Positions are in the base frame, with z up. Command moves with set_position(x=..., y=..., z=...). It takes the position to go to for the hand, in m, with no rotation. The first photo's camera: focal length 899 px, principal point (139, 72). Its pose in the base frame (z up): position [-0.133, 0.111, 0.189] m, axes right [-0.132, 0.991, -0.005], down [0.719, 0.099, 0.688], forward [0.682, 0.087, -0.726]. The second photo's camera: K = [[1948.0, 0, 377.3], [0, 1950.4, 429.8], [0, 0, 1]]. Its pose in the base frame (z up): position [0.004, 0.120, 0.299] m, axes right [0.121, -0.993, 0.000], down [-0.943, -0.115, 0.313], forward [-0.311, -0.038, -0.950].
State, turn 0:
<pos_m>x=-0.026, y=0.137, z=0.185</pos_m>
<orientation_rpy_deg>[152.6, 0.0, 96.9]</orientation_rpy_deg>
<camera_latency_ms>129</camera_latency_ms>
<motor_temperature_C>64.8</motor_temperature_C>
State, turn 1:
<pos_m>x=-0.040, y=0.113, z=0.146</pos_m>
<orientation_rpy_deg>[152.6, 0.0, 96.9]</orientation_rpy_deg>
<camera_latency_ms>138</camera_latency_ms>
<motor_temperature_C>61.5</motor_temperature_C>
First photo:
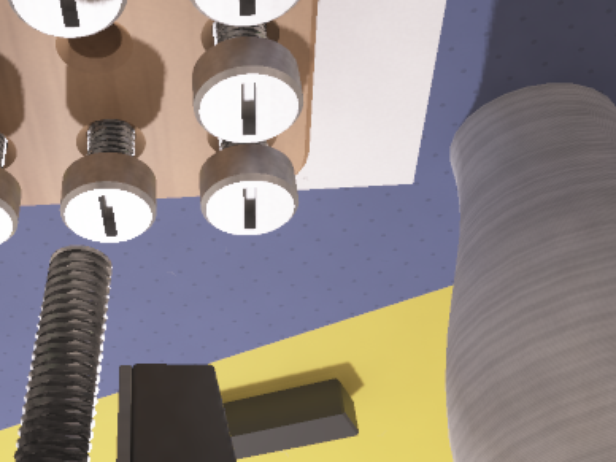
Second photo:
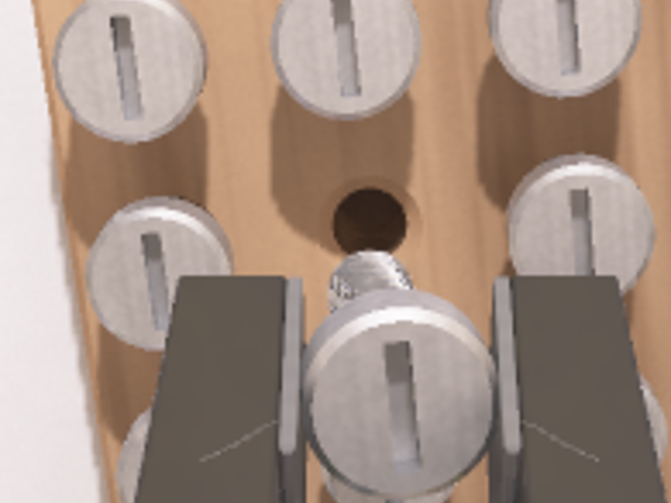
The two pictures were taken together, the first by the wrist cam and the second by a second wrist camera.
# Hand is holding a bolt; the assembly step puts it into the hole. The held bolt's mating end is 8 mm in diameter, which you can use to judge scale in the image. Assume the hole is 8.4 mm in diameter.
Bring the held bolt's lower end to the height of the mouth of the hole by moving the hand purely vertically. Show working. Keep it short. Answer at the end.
Now at x=-0.040, y=0.113, z=0.146
Move by x=0.000, y=0.000, z=-0.038
x: -0.040 + 0.000 = -0.040
y: 0.113 + 0.000 = 0.113
z: 0.146 - 0.038 = 0.108
Answer: set_position(x=-0.040, y=0.113, z=0.108)
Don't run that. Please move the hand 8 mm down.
set_position(x=-0.040, y=0.113, z=0.138)
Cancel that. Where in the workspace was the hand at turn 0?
x=-0.026, y=0.137, z=0.185
